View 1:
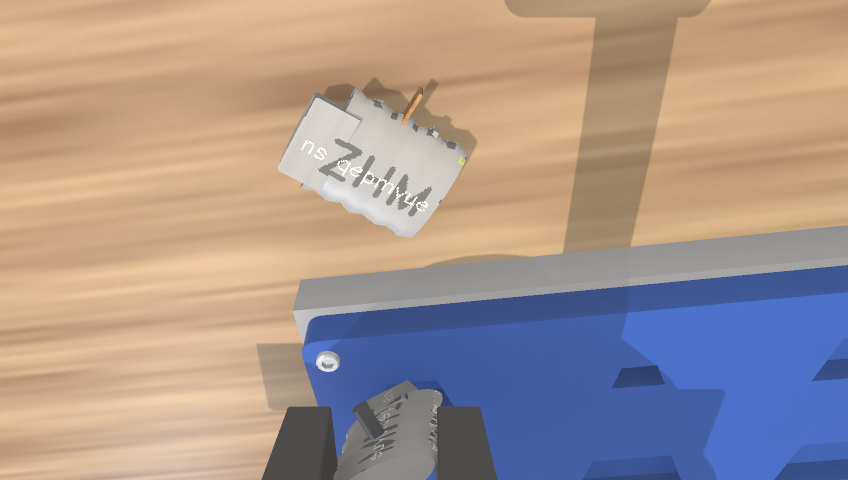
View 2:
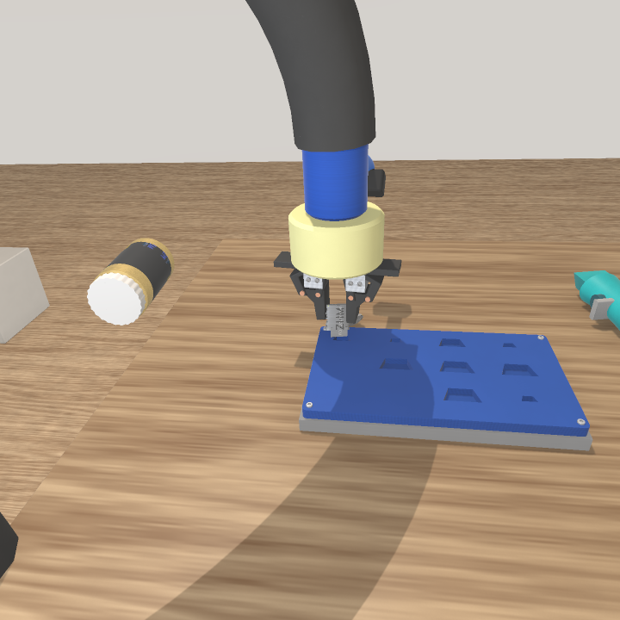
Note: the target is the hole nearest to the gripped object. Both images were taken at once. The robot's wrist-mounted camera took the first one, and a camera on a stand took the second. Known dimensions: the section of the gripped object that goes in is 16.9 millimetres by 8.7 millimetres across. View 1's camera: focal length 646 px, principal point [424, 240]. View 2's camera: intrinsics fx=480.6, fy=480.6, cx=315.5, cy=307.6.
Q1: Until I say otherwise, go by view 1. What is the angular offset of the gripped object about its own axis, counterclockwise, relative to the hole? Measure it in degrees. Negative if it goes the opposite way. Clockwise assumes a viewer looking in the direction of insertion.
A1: +23

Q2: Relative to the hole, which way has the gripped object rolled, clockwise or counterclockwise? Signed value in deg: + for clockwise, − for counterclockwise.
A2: -23

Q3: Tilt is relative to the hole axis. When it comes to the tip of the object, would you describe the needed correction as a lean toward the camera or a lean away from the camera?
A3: Toward

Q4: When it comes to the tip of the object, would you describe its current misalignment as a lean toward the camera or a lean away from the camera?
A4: Away

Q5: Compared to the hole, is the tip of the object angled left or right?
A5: Right.

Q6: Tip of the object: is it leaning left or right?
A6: Right.

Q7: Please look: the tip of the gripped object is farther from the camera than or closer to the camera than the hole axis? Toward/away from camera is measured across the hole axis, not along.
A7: farther

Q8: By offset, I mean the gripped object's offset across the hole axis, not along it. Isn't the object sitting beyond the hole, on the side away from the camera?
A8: Yes

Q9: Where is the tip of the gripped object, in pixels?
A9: [396, 404]

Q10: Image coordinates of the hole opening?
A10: [414, 396]

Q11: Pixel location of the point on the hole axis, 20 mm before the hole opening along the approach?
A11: [413, 470]

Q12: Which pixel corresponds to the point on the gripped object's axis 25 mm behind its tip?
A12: [384, 468]

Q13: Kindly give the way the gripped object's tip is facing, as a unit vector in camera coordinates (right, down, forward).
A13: [0.05, -0.23, 0.97]

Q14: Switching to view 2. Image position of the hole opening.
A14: [342, 337]

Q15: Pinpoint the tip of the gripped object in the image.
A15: [337, 335]

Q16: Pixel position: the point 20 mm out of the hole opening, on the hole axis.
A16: [341, 320]

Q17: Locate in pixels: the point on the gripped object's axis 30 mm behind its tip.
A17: [338, 304]

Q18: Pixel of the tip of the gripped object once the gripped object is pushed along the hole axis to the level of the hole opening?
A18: [337, 337]

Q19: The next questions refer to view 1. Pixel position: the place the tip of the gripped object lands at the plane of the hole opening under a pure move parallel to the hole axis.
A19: [396, 397]

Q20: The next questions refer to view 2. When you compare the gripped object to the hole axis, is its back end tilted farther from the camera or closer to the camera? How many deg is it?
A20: farther, 21°

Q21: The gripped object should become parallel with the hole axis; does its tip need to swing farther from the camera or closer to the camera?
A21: farther
